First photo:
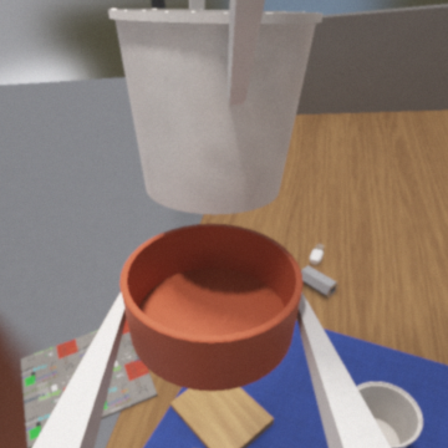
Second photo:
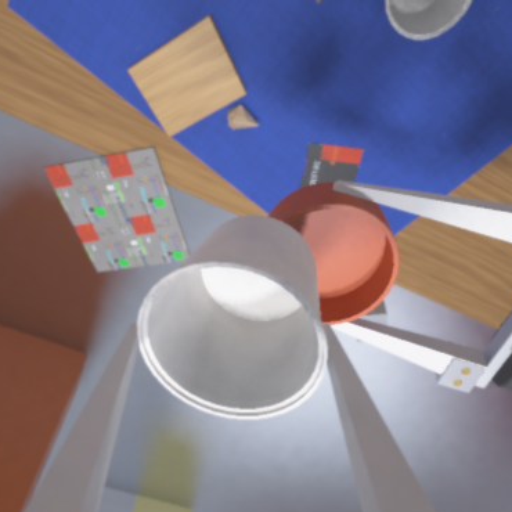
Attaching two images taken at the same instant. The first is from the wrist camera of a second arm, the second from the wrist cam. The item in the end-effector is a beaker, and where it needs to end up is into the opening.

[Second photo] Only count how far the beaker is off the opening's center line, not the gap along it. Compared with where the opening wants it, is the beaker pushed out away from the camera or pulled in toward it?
Pulled in

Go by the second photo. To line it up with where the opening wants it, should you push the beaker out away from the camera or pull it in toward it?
Push out

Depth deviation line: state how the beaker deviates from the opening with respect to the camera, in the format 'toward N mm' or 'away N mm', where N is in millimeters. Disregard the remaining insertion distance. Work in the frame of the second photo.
toward 9 mm

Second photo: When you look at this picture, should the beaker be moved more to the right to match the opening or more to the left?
right

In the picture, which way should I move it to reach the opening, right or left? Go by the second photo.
right

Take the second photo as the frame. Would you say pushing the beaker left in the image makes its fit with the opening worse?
Yes

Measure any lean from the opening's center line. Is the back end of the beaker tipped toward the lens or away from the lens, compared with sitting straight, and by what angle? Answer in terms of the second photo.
Toward the lens, 3°

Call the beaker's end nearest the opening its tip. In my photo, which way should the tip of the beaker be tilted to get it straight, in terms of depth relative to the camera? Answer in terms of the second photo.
Toward the camera

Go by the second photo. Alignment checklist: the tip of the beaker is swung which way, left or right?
right
